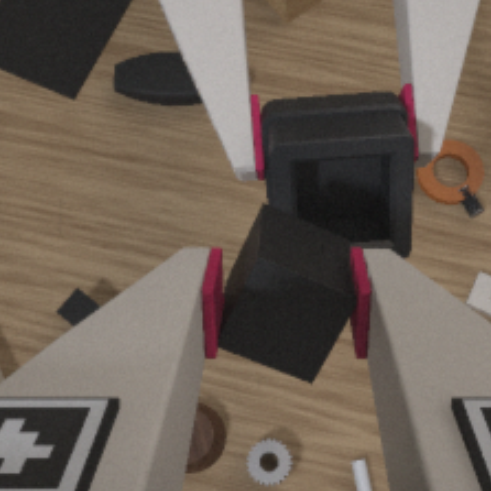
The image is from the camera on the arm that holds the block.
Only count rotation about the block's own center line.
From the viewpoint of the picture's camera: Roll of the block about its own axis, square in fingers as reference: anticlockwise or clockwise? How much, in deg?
clockwise, 25°
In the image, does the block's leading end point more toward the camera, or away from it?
away
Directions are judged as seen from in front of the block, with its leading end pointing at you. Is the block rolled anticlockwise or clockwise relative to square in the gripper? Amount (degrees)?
anticlockwise, 25°
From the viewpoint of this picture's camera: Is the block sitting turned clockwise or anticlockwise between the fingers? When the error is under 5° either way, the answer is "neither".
clockwise
